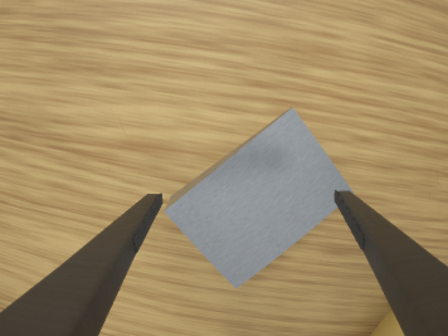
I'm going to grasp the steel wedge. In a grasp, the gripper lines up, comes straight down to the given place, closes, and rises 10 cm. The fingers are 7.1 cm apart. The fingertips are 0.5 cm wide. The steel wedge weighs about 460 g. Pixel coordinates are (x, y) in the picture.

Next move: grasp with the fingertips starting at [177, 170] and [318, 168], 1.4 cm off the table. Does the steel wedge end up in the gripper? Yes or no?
No
